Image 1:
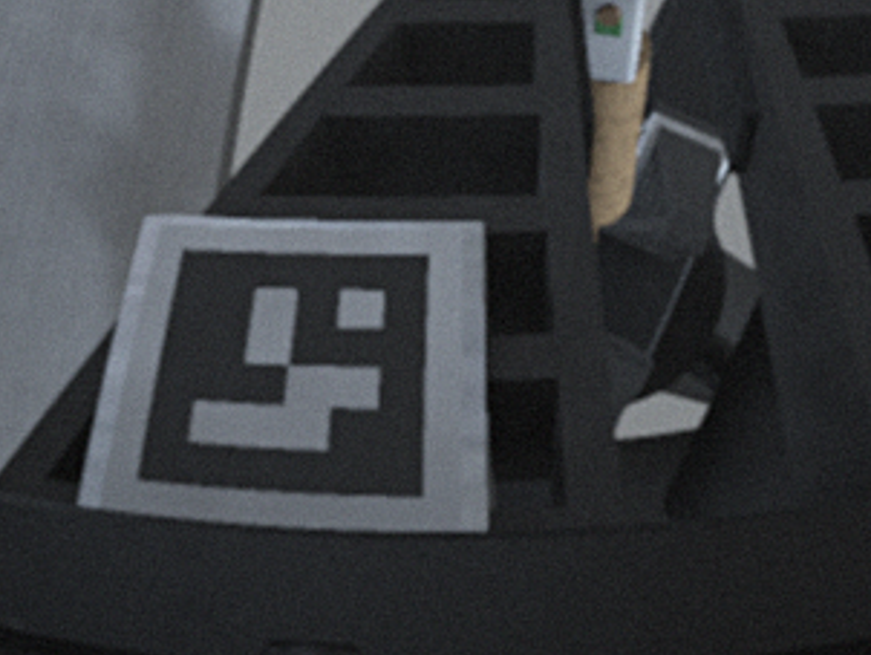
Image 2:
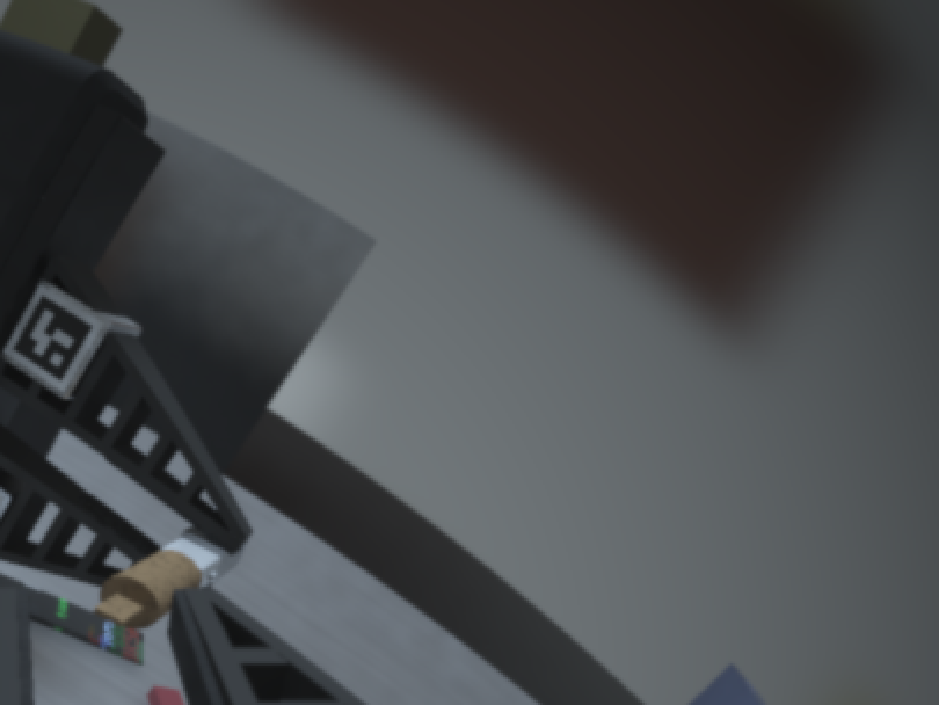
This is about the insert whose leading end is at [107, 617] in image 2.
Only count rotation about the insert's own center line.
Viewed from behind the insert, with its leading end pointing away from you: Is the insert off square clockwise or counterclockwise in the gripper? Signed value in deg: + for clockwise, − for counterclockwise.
12
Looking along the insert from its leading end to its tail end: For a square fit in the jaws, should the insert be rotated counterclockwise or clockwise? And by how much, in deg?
12° clockwise
